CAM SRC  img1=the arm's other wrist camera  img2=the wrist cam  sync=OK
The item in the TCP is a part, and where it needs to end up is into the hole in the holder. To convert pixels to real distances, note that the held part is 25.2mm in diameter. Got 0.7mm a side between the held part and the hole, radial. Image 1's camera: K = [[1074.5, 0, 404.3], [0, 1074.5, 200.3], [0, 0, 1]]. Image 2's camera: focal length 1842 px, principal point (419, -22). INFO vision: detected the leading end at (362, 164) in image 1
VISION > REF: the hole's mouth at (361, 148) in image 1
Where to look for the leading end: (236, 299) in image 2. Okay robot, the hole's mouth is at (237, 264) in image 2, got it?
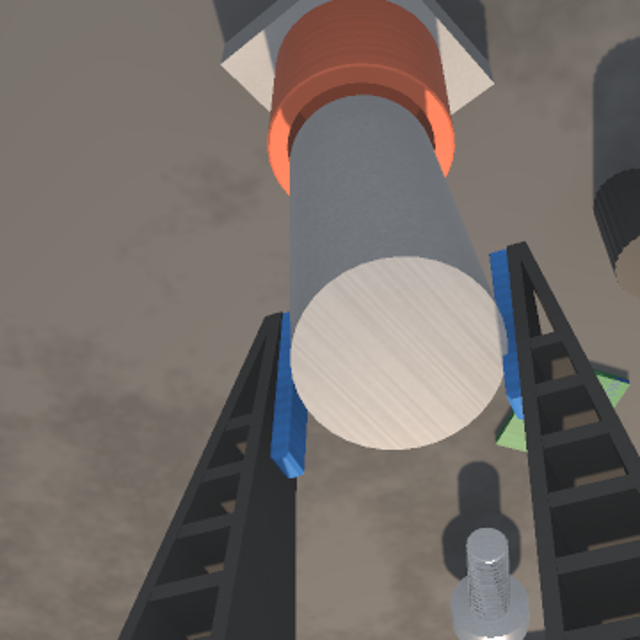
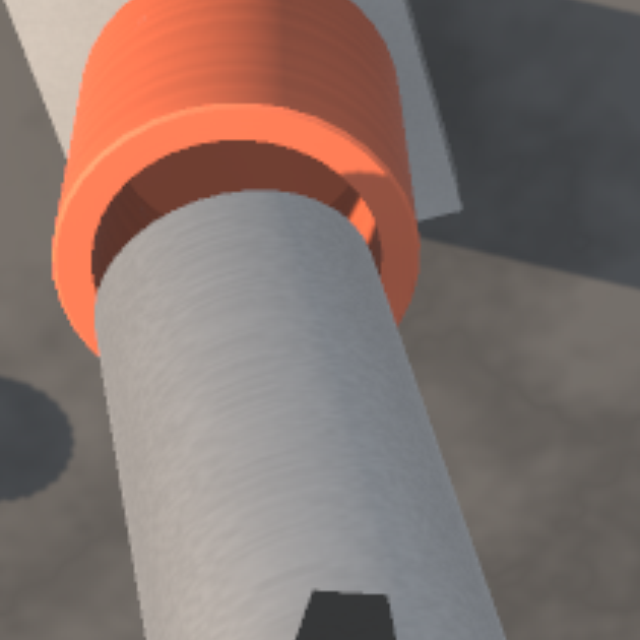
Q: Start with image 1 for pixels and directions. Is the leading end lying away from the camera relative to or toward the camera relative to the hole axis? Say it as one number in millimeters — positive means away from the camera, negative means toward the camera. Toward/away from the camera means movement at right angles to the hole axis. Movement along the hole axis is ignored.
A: 0.0
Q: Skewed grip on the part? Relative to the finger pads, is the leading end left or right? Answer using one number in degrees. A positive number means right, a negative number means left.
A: -11.1
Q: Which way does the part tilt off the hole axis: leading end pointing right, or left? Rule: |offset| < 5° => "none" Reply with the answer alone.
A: none
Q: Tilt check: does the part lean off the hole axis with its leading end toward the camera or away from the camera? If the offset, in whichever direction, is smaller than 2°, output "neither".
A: Away
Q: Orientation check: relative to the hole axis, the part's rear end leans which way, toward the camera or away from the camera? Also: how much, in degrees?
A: Toward, 13.1°
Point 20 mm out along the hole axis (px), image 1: (363, 211)
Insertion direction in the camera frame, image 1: [-0.05, -0.56, 0.83]
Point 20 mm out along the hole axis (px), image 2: (234, 405)
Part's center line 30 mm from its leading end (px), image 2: (306, 572)
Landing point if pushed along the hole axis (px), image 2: (237, 264)
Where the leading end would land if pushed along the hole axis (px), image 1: (361, 148)
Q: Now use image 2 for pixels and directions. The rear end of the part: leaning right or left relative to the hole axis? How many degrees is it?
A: Right, 11.0°
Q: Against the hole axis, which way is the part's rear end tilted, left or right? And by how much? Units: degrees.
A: Right, 11.0°
